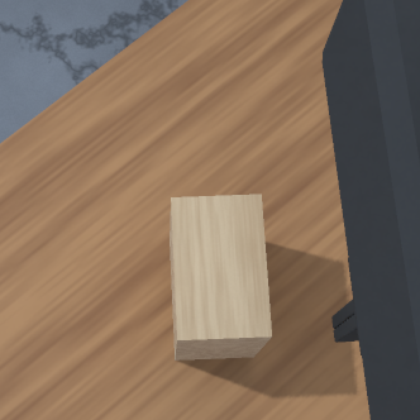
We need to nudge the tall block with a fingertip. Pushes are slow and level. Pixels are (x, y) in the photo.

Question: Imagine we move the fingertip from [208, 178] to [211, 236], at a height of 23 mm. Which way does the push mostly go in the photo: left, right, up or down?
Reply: down

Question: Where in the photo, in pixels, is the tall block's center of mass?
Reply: [215, 282]

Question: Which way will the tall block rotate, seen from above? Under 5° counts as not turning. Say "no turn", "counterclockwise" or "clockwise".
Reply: no turn
